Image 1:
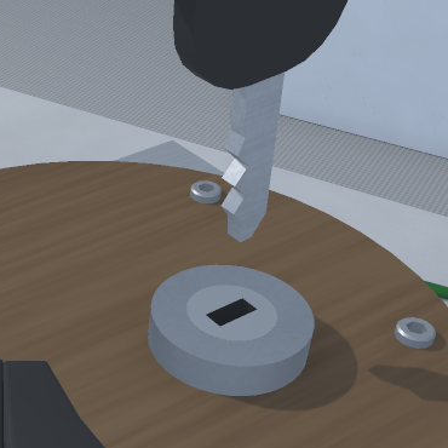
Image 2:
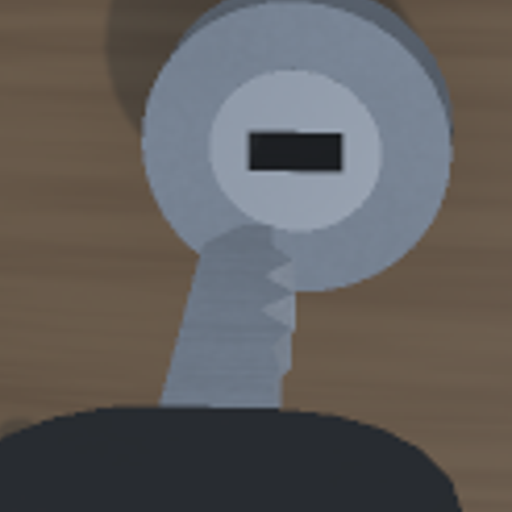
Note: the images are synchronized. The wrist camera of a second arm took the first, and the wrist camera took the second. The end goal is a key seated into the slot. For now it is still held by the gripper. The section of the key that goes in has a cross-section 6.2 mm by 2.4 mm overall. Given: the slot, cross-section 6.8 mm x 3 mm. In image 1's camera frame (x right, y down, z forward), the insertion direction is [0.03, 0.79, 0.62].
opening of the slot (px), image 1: [231, 312]
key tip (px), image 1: [239, 235]
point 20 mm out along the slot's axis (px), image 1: [251, 188]
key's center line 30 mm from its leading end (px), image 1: [263, 21]
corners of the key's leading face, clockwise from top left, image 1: [227, 233], [238, 228], [251, 237], [240, 242]
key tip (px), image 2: [257, 242]
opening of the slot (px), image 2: [295, 151]
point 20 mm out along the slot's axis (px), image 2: [256, 274]
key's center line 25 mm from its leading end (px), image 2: [216, 450]
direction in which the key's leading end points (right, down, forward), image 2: [0.04, -0.28, 0.96]
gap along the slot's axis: 0.0114 m
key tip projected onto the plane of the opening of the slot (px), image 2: [278, 176]
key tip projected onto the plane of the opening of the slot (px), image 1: [228, 302]
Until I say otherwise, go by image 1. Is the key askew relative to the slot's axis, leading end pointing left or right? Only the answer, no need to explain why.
right
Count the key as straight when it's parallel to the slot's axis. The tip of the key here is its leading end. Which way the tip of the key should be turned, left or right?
It should be turned to the left.
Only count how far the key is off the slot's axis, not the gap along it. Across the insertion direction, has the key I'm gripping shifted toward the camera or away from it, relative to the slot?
It has shifted away from the camera.
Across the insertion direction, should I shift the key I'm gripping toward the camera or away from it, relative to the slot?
I should shift it toward the camera.
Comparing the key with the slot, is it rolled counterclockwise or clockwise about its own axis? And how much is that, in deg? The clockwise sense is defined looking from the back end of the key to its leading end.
0°
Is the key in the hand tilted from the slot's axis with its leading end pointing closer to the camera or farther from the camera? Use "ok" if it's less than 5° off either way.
ok
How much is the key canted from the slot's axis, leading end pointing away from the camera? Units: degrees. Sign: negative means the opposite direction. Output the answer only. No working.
2
